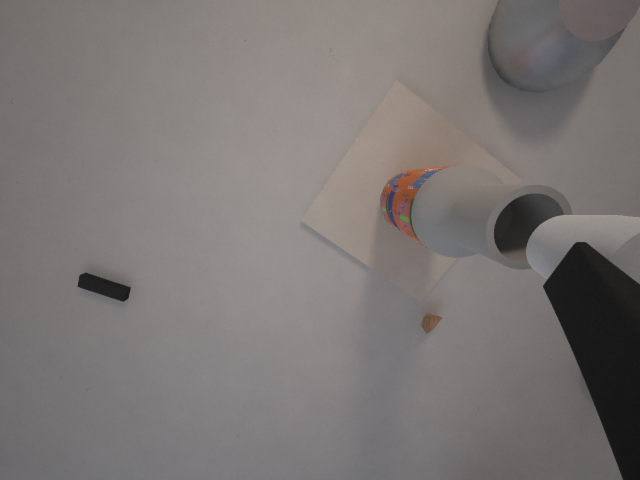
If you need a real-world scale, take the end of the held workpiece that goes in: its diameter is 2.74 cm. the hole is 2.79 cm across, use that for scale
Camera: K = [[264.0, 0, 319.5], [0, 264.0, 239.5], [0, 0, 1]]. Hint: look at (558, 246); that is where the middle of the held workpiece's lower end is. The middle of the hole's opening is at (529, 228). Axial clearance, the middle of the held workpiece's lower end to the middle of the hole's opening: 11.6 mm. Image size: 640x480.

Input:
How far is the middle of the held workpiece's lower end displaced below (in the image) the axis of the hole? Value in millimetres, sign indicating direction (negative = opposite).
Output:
4
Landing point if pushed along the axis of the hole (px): (533, 239)

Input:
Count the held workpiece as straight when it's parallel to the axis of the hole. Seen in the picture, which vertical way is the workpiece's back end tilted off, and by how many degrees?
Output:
Down, 2°

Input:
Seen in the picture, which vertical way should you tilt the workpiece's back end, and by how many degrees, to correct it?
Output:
Up, 2°

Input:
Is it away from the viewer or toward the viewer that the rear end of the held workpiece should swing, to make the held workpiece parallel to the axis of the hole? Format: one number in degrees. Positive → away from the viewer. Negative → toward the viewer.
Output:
1
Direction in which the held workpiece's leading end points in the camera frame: [0.02, -0.25, 0.97]

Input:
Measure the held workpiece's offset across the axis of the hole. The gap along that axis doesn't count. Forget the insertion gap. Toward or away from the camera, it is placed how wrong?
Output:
Too far away from the camera
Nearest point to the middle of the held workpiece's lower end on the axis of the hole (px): (554, 234)
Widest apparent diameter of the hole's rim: 76 px
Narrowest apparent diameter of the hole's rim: 63 px
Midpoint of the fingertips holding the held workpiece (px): (615, 264)
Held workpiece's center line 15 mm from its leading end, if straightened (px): (602, 258)
